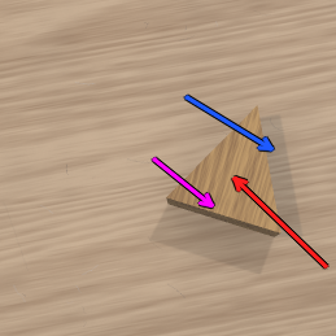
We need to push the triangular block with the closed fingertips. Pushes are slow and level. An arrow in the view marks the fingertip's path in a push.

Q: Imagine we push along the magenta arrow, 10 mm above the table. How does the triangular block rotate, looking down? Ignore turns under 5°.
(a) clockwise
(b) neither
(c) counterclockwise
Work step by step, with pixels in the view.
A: The push goes from (154, 159) to (211, 205).
In the view, it goes mostly right.
The center of mass is at (233, 182).
The push's line passes below the center of mass.
Pushing right, below the center of mass, turns it counterclockwise.
Answer: c
